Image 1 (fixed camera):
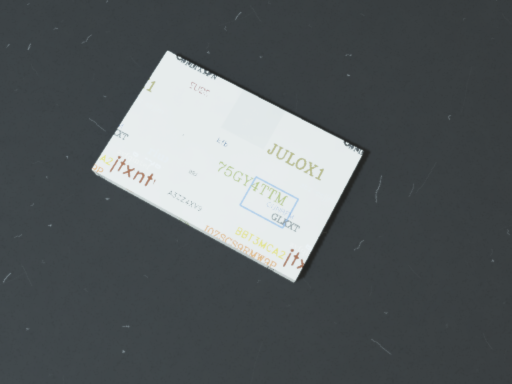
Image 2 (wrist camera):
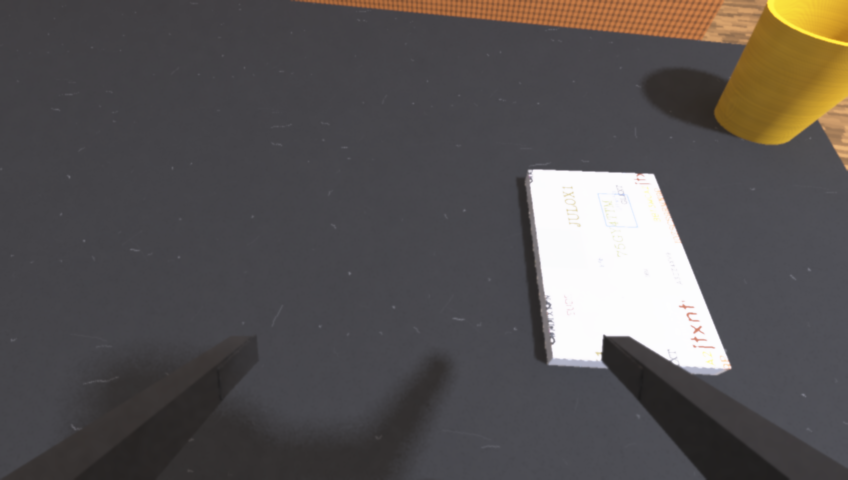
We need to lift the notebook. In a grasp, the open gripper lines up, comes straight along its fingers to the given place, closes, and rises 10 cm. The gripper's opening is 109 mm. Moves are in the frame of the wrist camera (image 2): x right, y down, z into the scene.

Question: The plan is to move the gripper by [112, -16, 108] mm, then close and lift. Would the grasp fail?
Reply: No.
